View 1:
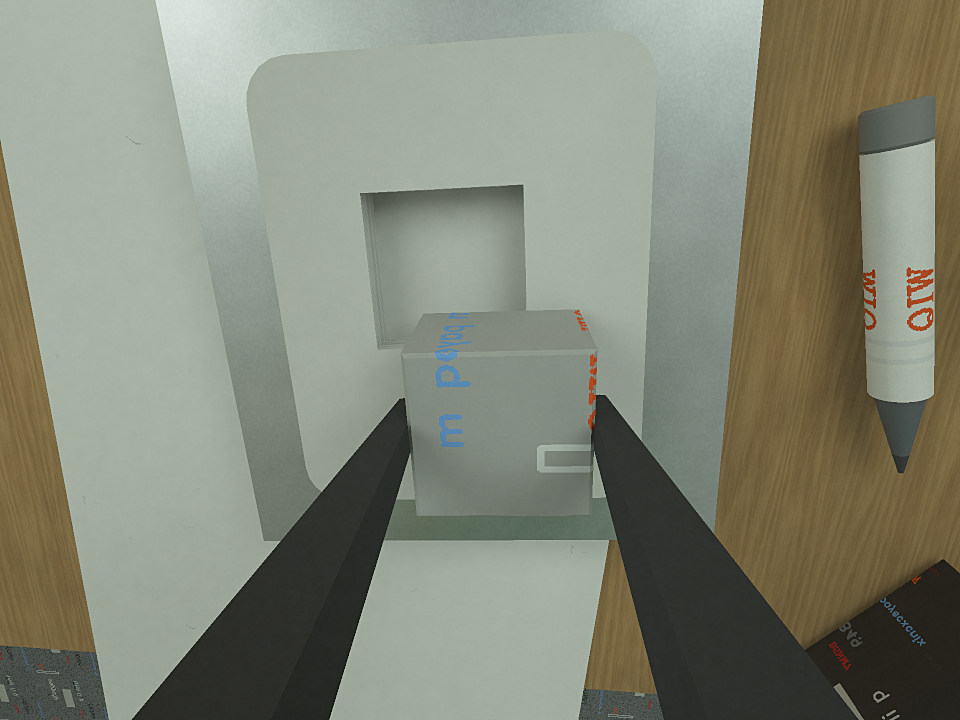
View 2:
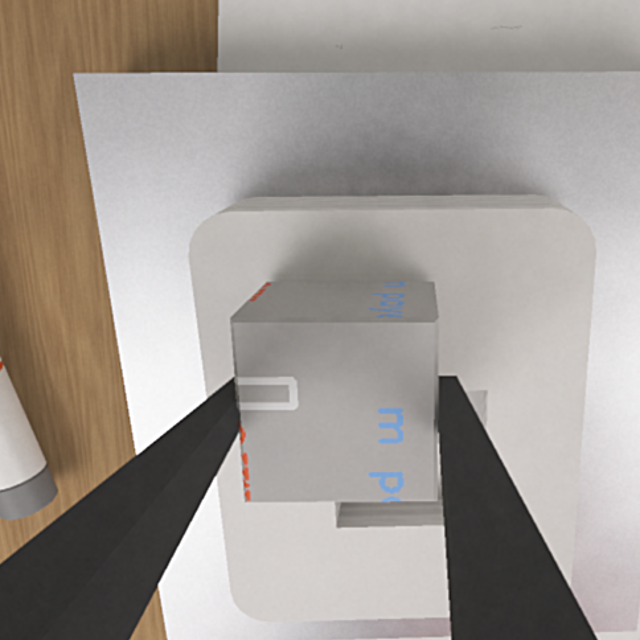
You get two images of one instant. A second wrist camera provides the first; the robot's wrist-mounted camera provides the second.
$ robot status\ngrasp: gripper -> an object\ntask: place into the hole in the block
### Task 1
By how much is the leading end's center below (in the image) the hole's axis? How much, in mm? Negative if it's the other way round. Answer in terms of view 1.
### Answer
29.2

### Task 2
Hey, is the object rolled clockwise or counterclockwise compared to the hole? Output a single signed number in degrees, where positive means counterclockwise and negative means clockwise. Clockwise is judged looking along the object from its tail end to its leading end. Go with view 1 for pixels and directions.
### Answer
-1

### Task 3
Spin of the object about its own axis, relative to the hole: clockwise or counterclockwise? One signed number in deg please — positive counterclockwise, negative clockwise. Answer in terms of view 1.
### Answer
-1

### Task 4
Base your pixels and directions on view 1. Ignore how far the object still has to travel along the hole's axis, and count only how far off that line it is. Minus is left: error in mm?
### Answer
14.8 mm

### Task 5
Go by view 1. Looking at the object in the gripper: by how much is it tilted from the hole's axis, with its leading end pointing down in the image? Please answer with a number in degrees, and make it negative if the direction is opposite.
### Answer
-3
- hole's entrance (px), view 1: x=446, y=271
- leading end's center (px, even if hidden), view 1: x=502, y=381
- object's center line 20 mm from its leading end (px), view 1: x=501, y=415
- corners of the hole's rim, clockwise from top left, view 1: x=359, y=193, x=523, y=184, x=527, y=345, x=377, y=349
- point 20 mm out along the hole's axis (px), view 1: x=435, y=284
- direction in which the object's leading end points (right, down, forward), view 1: [0.05, -0.35, 0.94]
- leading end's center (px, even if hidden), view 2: x=353, y=359
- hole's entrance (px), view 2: x=409, y=461
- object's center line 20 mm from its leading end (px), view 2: x=344, y=391
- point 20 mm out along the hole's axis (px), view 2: x=409, y=508
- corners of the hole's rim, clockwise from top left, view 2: x=328, y=393, x=487, y=390, x=484, y=524, x=336, y=528
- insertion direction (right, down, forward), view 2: [-0.03, -0.30, 0.95]
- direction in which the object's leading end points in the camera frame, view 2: [-0.02, -0.25, 0.97]
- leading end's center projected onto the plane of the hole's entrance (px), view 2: x=354, y=357
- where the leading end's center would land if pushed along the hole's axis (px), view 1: x=502, y=380
